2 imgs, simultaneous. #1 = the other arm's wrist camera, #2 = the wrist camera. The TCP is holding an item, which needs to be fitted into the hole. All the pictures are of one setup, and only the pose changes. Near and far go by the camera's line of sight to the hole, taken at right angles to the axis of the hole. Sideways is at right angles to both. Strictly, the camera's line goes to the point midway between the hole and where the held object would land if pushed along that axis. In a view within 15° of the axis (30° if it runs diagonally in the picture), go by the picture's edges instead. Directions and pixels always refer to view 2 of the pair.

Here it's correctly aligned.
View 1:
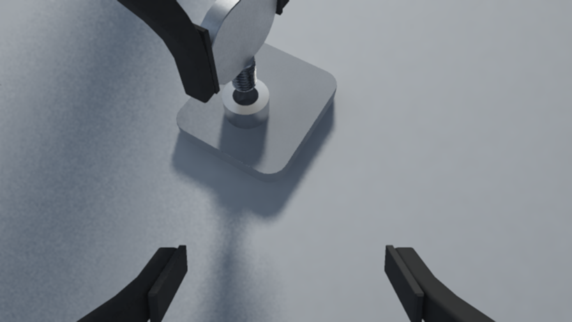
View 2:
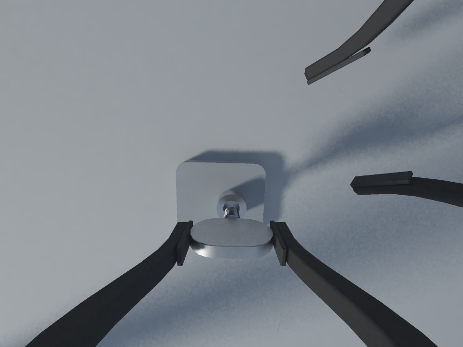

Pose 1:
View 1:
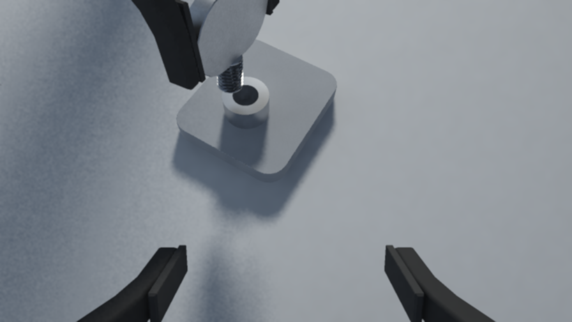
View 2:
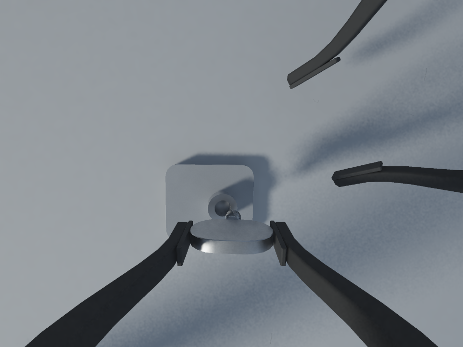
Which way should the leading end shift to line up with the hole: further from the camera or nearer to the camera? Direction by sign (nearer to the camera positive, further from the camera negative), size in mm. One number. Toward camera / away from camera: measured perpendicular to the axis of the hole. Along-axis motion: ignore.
4.6
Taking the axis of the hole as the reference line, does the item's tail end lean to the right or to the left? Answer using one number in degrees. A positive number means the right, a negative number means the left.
-9
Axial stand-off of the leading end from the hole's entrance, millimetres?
10.8 mm

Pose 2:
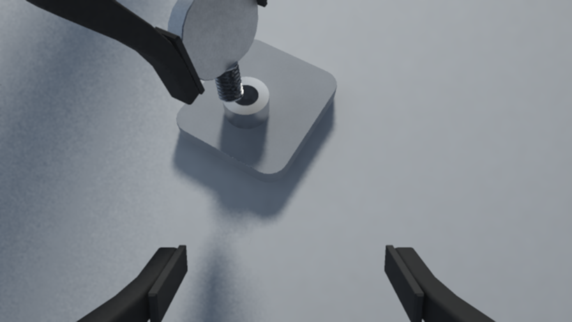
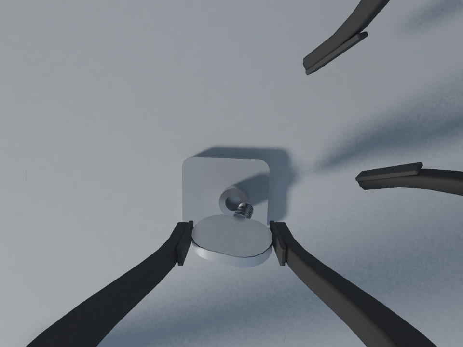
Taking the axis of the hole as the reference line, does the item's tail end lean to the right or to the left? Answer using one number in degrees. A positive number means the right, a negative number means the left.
-10
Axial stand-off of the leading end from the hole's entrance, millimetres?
9.2 mm

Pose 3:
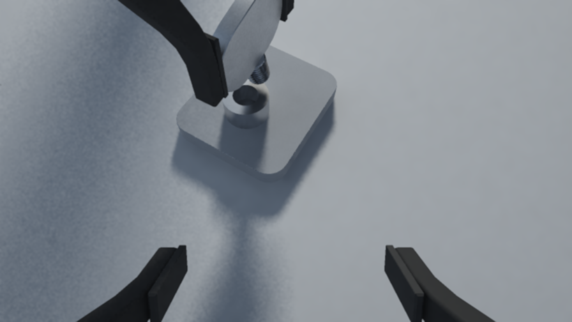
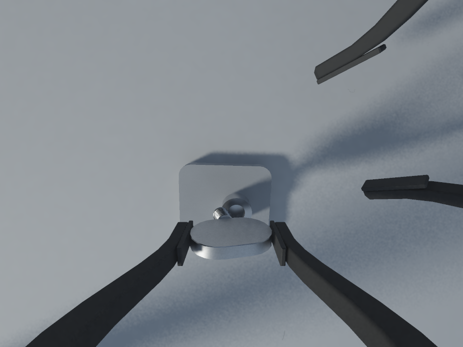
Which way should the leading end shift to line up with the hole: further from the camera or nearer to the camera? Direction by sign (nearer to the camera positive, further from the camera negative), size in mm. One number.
-0.2
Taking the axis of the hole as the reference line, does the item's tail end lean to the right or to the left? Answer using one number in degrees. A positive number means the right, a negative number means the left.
15
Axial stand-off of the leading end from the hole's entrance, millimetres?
3.6 mm

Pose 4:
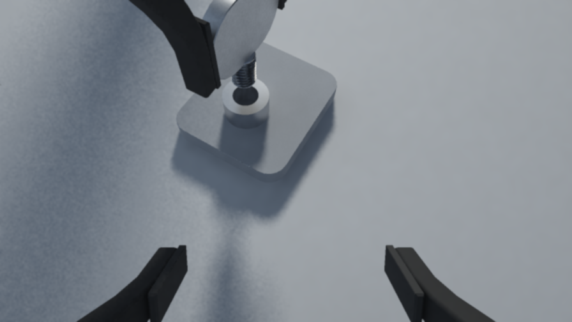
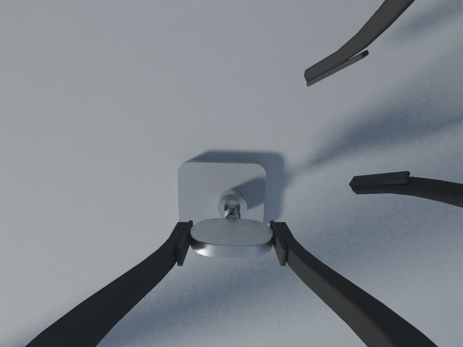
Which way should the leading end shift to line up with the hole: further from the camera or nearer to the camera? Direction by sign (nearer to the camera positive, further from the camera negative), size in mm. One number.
0.0
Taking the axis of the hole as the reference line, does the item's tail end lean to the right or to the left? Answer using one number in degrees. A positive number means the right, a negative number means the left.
-1
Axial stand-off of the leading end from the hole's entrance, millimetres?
10.3 mm

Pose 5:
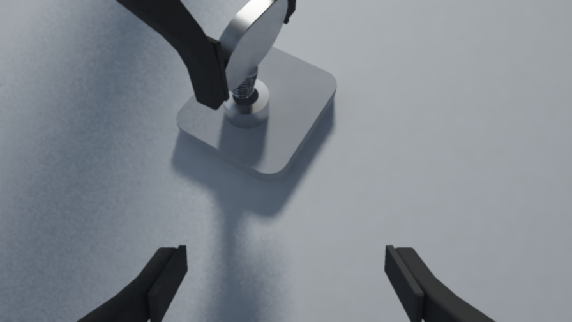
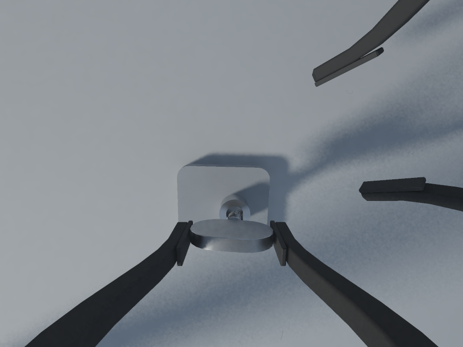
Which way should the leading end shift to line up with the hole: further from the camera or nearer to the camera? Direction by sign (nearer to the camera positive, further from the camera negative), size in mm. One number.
1.4
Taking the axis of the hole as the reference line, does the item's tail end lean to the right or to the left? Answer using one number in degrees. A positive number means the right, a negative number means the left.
-5
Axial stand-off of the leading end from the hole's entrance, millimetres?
3.4 mm
